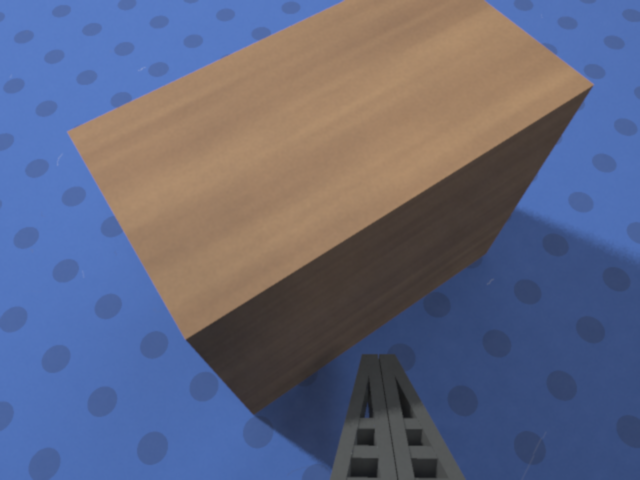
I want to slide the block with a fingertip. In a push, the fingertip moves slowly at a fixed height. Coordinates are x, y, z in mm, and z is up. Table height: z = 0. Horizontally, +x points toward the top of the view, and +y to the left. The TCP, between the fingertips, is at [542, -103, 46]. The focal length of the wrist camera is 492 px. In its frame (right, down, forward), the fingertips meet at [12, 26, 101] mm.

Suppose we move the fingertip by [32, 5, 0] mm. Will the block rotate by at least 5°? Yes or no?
No

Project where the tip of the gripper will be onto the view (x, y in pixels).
[349, 230]

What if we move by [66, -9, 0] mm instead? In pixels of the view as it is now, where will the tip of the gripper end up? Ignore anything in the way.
[397, 119]

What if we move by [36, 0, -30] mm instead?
[362, 268]

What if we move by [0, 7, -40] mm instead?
[338, 400]
